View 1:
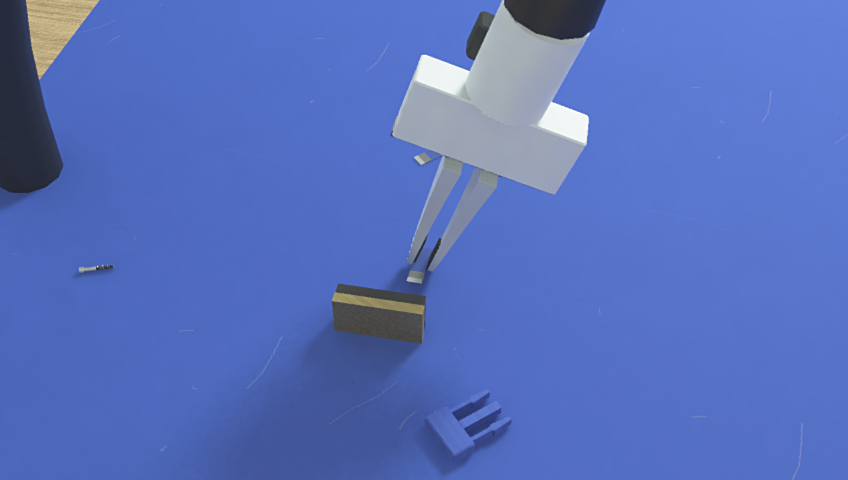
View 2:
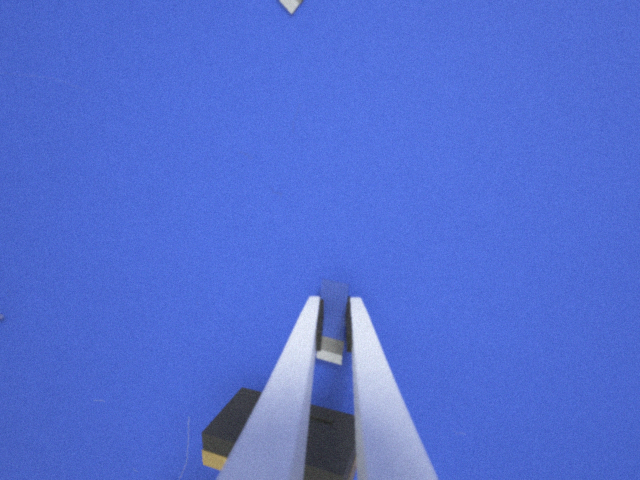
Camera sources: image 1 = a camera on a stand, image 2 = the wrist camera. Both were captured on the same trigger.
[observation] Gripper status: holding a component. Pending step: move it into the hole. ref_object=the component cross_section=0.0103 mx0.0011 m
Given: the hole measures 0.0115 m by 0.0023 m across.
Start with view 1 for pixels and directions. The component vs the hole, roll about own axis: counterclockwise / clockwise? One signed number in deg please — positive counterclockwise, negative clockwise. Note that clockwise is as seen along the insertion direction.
-2.4

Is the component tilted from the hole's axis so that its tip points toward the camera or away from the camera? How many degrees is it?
Toward, 0.2 degrees

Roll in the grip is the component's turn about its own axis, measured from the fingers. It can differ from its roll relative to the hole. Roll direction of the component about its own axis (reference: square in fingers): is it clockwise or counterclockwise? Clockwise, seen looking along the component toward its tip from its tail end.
Clockwise

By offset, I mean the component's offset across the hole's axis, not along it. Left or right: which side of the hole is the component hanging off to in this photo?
right

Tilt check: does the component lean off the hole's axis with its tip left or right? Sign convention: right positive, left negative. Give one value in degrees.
-3.3

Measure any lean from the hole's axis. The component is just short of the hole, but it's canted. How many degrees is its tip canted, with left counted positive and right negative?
+3.3°
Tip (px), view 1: (414, 282)
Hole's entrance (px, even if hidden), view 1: (400, 314)
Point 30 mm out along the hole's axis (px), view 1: (408, 280)
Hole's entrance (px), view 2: (319, 419)
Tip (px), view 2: (329, 360)
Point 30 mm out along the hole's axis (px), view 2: (319, 354)
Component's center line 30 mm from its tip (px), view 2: (334, 288)
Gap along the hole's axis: 28 mm
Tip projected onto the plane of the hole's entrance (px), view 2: (328, 422)
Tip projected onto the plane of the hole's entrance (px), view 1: (406, 315)

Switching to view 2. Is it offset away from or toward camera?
Toward

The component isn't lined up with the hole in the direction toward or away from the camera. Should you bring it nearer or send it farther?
Farther
